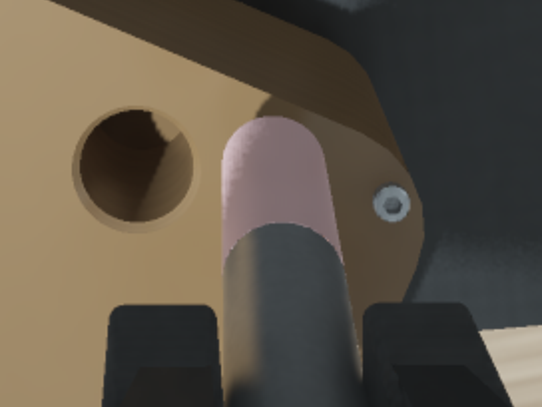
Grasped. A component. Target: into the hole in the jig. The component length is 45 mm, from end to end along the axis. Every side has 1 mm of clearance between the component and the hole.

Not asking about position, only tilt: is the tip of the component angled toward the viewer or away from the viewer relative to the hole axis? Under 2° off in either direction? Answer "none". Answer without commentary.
toward
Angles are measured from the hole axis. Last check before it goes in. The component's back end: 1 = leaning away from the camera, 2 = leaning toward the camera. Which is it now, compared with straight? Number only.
1
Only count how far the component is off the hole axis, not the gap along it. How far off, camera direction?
4 mm too close to the camera.
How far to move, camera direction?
4 mm away from the camera.
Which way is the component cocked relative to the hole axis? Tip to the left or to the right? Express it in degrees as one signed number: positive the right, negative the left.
2
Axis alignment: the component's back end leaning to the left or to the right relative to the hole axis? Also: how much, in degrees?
left, 2°
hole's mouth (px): (136, 169)
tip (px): (273, 163)
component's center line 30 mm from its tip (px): (293, 381)
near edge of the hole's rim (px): (133, 113)
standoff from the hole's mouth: 7 mm
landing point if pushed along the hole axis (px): (268, 132)
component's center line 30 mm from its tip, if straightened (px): (308, 364)
